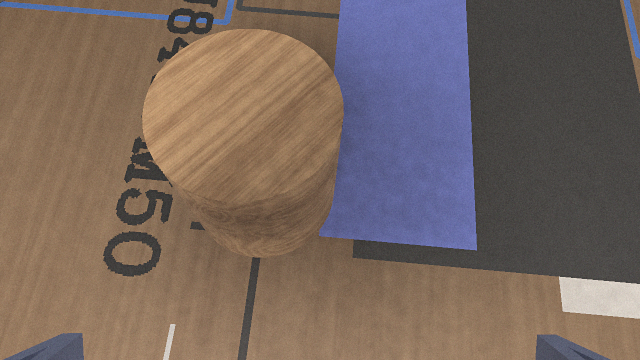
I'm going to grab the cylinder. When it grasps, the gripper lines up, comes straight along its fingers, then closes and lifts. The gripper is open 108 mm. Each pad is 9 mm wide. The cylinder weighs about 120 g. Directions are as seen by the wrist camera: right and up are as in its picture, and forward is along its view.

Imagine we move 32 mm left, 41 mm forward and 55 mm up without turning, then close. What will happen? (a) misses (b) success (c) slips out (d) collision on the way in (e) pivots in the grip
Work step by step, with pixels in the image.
Open fingertips: [48, 134] and [379, 137]
Their height above the table: 58 mm
Way in: clear.
The fingers overlap it by 14 mm from their tips.
Width at the pads: 62 mm
Once gripped, the pads press on it head-on.
Weight: about 120 g
Center of mass: [255, 155]
The pads can hold that.
Answer: b
